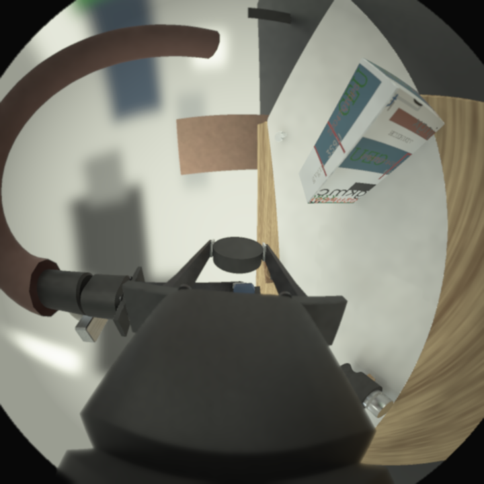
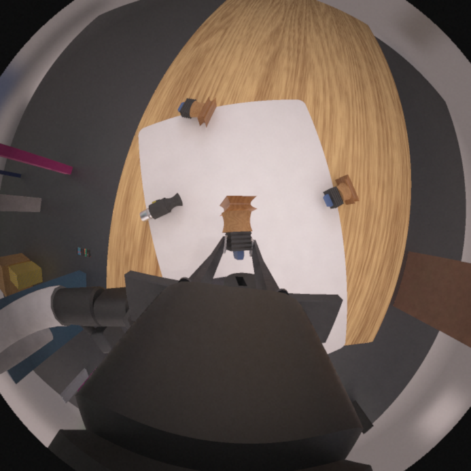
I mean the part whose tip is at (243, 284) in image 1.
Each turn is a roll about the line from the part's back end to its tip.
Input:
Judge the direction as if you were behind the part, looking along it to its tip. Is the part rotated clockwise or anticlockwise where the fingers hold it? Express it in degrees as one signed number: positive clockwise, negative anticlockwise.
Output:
-14
